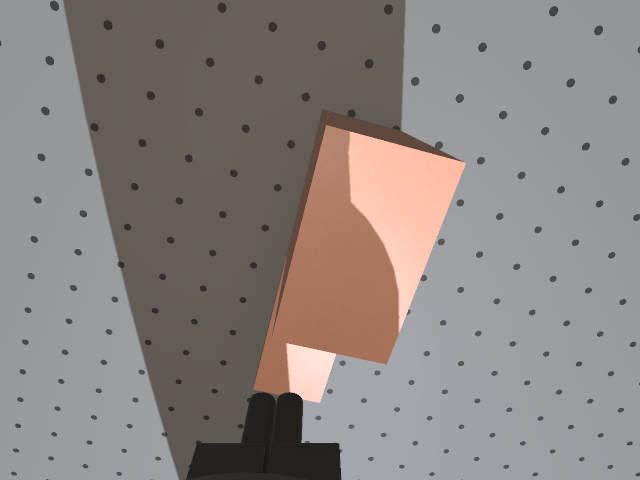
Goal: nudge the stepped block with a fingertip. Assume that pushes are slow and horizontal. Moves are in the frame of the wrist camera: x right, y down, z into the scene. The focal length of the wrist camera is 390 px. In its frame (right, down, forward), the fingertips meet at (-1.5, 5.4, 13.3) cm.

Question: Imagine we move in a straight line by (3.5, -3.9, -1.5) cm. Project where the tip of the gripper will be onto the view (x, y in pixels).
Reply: (387, 291)

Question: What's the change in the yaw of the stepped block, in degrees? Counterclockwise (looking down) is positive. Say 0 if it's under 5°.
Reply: 16

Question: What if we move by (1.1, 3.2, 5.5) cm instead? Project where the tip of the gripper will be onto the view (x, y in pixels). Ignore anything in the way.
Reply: (311, 420)
